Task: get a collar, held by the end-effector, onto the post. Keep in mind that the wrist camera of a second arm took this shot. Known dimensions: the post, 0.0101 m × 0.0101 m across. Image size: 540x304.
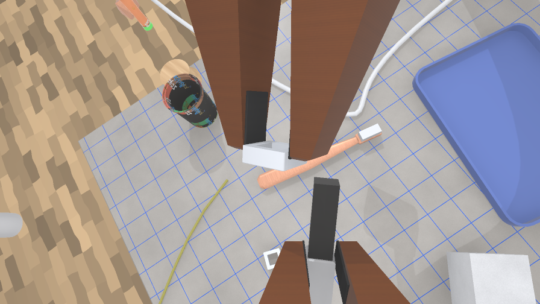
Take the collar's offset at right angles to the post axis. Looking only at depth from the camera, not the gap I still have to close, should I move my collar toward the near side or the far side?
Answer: Toward the far side.

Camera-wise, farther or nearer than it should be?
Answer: Nearer

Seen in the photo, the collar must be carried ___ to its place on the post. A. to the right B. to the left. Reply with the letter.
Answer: A

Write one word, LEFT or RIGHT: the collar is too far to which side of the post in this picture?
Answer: LEFT

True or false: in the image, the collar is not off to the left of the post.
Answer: False
